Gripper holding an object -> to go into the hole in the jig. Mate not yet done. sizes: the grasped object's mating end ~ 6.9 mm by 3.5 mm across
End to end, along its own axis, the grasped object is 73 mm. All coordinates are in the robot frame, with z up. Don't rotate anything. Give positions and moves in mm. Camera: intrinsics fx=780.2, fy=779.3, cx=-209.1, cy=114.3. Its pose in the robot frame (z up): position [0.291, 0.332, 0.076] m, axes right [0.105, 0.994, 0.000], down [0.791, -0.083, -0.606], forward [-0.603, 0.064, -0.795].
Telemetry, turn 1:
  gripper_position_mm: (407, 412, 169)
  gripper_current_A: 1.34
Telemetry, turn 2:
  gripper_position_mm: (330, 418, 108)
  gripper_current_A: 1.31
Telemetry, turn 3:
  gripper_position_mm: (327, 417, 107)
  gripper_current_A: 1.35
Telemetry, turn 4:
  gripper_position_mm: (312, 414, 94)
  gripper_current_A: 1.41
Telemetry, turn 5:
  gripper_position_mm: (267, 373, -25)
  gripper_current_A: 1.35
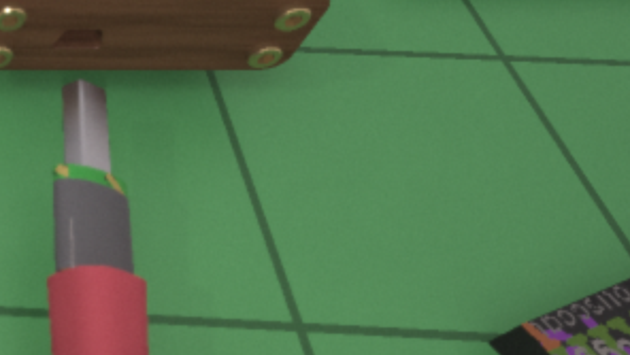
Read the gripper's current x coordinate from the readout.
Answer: 267
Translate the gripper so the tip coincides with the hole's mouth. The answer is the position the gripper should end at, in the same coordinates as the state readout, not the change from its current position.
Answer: (257, 376, -25)
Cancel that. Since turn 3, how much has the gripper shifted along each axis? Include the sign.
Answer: (-60, -44, -132)
